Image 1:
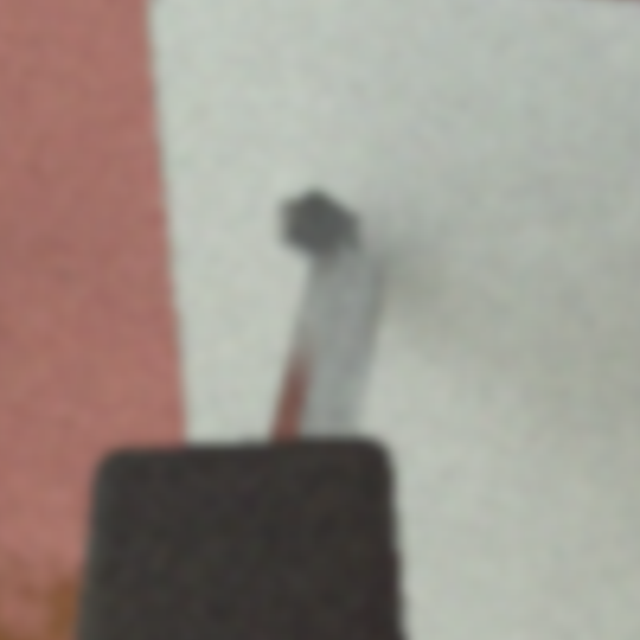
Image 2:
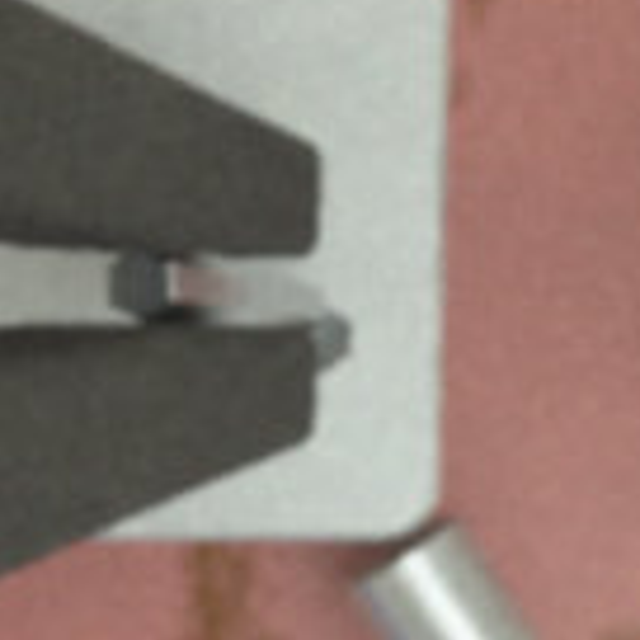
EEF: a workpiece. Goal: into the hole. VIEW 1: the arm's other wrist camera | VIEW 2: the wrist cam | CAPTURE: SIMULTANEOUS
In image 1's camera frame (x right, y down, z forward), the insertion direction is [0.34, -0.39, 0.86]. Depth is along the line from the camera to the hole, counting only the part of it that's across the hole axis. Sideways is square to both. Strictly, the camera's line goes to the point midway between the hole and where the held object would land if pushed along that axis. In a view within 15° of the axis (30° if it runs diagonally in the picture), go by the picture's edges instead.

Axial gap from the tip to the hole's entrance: 0.5 mm
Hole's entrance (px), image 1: (319, 230)
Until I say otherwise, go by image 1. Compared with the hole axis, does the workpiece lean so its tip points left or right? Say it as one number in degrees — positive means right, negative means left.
-10
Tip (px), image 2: (300, 309)
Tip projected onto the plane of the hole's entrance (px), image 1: (350, 271)
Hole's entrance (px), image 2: (321, 339)
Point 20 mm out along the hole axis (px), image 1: (200, 438)
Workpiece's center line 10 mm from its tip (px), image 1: (324, 386)
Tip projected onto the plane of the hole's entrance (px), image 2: (300, 308)
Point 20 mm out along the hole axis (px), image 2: (307, 345)
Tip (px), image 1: (348, 276)
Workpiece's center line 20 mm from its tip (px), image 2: (235, 298)
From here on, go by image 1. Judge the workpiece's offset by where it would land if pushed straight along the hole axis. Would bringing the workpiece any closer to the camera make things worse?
No
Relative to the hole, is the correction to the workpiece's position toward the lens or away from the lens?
Toward the lens
